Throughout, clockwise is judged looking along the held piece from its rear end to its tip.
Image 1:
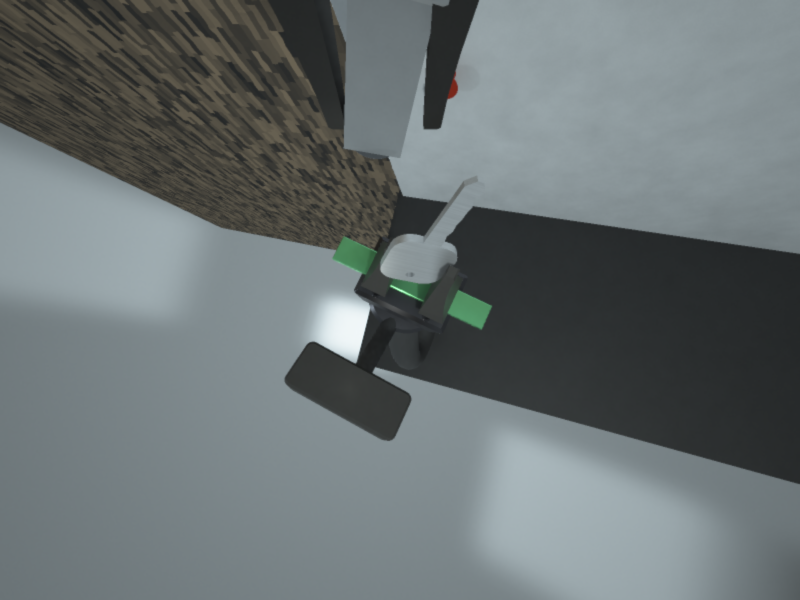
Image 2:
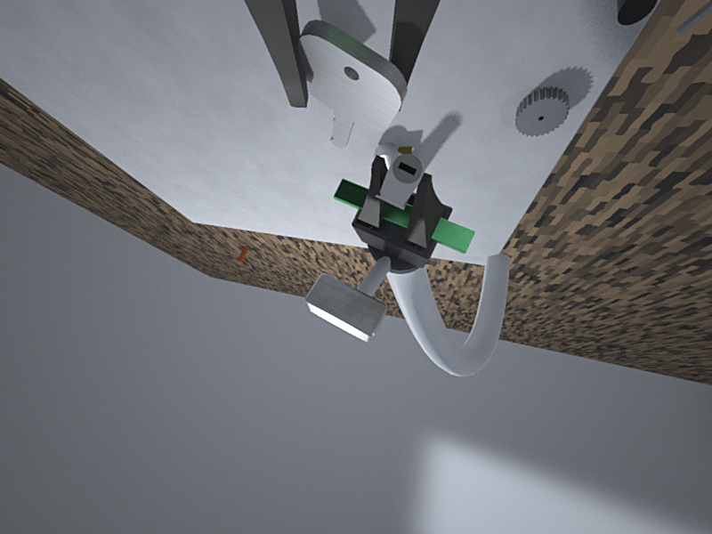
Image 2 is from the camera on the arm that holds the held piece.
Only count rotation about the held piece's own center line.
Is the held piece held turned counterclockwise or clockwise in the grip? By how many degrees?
23° clockwise
